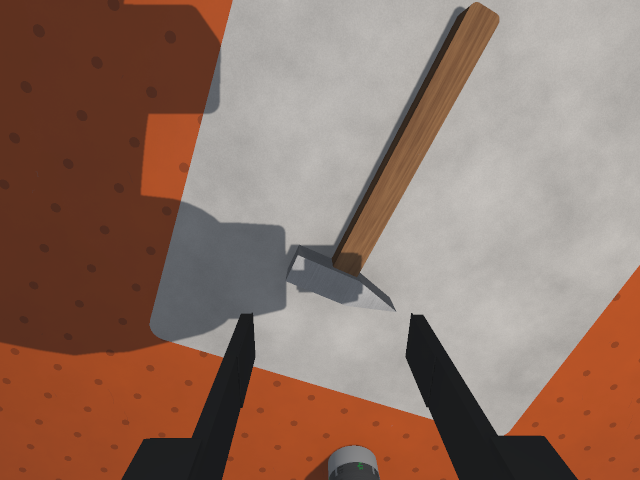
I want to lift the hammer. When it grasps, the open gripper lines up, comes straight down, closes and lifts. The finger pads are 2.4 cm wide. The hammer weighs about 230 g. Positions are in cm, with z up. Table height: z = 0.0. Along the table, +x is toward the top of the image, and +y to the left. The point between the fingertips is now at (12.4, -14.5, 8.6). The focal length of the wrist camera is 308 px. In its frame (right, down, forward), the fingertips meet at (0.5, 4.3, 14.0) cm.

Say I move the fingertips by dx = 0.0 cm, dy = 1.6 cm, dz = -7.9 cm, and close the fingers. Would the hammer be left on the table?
Yes

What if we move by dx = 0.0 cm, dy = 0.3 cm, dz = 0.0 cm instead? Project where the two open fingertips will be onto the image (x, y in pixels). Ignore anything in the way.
(248, 335) and (402, 335)

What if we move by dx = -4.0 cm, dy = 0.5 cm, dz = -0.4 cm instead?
(251, 396) and (388, 396)

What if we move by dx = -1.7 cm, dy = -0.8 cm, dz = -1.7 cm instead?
(277, 341) and (409, 341)

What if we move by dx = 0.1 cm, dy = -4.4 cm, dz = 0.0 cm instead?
(351, 331) and (503, 332)
